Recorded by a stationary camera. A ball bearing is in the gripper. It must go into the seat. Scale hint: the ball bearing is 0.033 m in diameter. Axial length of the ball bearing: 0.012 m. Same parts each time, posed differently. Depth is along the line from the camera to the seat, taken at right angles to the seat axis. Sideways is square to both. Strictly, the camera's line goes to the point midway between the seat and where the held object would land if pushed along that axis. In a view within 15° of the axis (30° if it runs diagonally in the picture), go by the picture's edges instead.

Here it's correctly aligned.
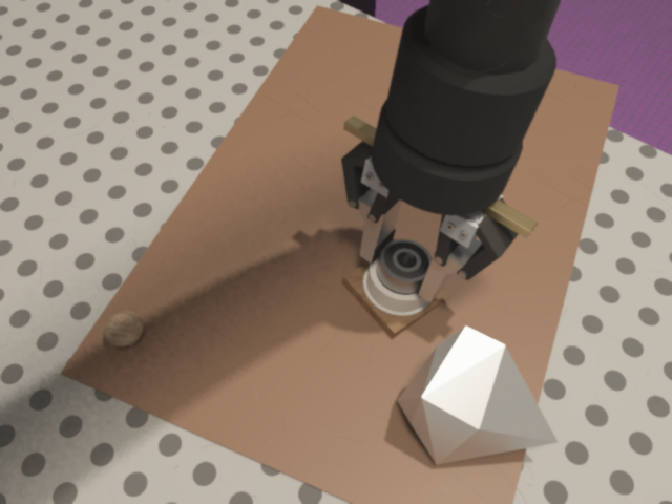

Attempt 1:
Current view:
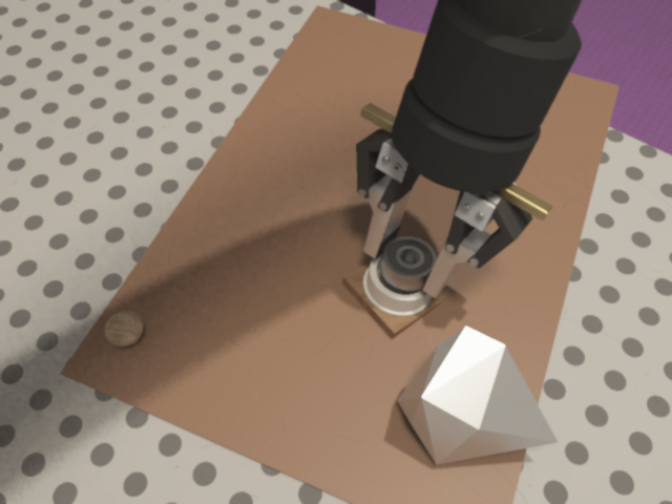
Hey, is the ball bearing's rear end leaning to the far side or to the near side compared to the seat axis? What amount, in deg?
Far side, 1 deg
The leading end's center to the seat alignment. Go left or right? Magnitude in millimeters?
Left, 1.9 mm
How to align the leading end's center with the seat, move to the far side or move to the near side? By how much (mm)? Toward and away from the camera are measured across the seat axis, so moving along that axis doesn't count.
Near side, 0.9 mm
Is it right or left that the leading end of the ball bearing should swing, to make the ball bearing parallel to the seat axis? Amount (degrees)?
Left, 3 deg
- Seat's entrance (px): [402, 272]
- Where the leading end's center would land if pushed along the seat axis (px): [405, 272]
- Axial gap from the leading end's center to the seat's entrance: 3.9 mm

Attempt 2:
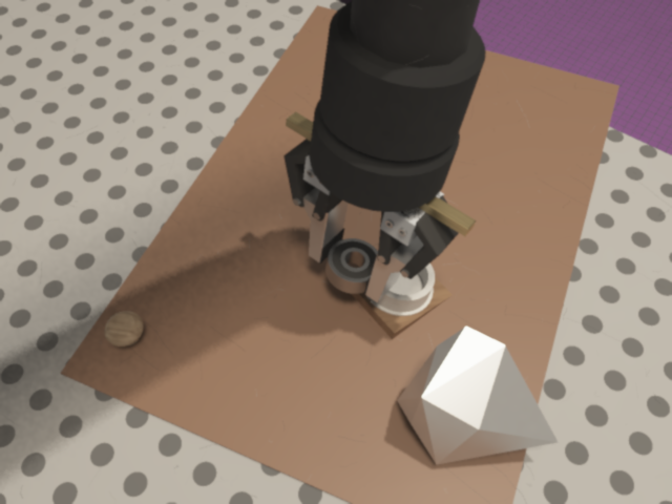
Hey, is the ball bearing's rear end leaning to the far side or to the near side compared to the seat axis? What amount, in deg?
Near side, 1 deg
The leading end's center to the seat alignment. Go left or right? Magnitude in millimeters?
Right, 30.5 mm
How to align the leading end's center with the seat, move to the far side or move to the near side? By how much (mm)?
Far side, 10.7 mm
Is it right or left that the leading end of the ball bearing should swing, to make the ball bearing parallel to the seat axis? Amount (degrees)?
Right, 1 deg
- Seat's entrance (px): [402, 272]
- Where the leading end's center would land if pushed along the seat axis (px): [351, 272]
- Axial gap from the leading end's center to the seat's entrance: 1.4 mm

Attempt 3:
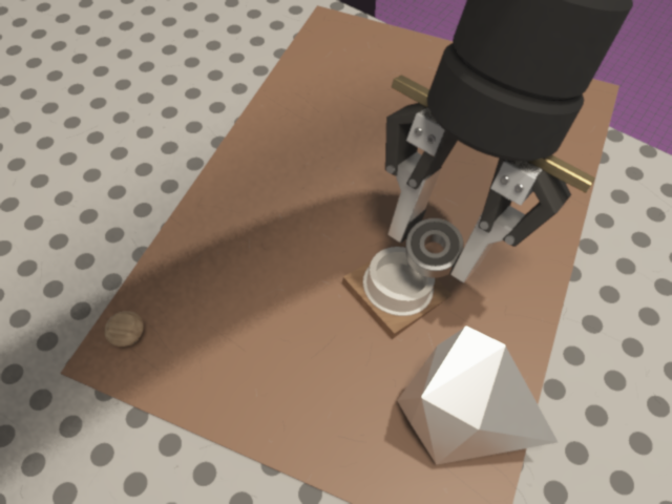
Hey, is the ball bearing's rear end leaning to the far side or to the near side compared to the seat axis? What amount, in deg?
Near side, 19 deg
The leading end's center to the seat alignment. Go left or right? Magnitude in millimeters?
Left, 13.4 mm
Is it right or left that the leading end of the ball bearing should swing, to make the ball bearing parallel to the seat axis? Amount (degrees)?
Left, 5 deg
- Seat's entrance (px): [402, 272]
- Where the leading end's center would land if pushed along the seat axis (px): [424, 275]
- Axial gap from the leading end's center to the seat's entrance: 25.0 mm

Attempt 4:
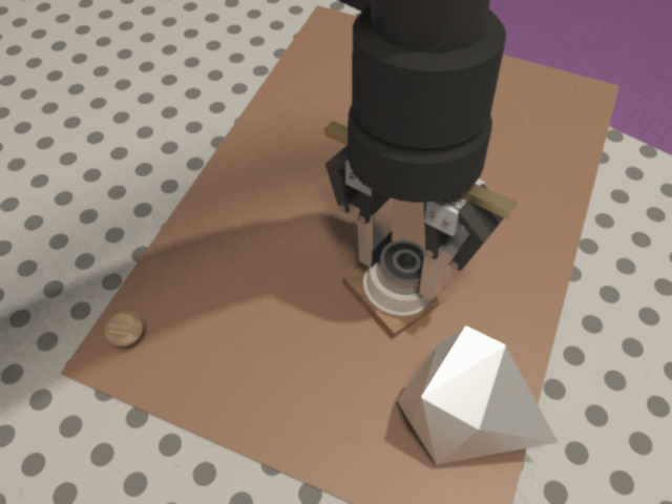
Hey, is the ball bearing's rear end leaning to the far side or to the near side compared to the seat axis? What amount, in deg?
Near side, 1 deg
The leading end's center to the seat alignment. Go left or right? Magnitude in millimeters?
0.0 mm
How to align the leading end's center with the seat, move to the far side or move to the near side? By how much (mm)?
0.0 mm
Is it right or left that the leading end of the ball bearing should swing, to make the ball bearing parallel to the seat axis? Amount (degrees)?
Right, 1 deg
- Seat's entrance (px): [402, 272]
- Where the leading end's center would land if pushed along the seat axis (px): [402, 272]
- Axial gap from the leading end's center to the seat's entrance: 0.5 mm

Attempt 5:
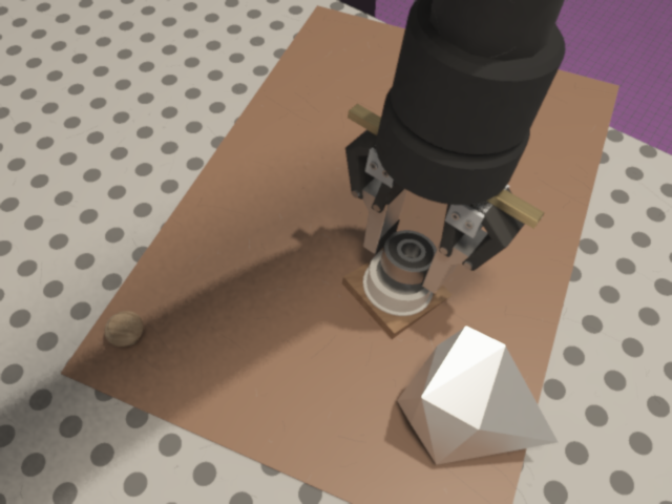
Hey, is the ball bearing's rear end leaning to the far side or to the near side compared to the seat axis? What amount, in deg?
Far side, 2 deg
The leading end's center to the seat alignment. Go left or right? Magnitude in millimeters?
Left, 0.7 mm
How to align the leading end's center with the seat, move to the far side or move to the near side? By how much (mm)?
Near side, 2.2 mm
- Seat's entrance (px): [402, 272]
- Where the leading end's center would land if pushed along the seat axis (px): [404, 270]
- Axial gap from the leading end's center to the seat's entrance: 8.2 mm
